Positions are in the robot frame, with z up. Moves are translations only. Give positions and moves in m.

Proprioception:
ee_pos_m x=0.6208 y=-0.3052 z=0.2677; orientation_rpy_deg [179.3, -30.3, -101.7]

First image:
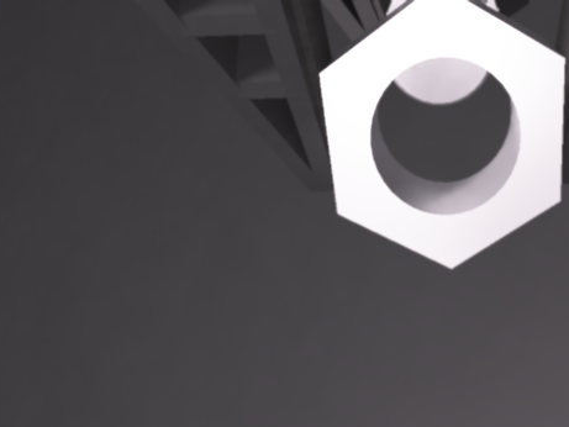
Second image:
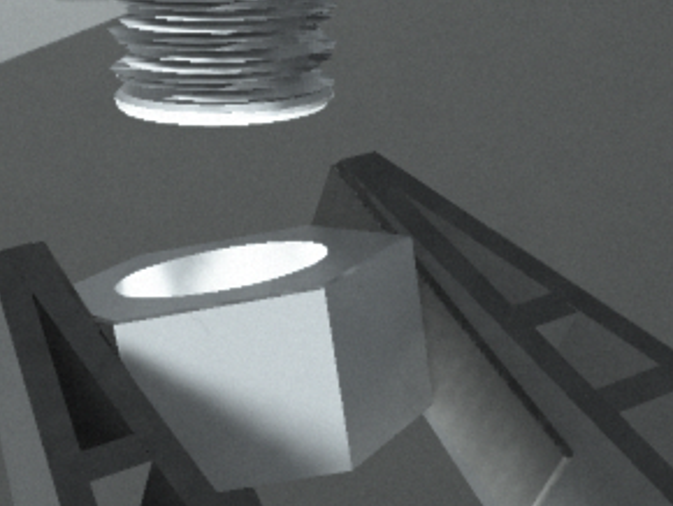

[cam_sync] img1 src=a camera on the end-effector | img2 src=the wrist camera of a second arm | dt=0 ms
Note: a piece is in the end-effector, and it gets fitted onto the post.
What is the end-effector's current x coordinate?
0.6208 m

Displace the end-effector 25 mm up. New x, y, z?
x=0.6208 y=-0.3052 z=0.2927
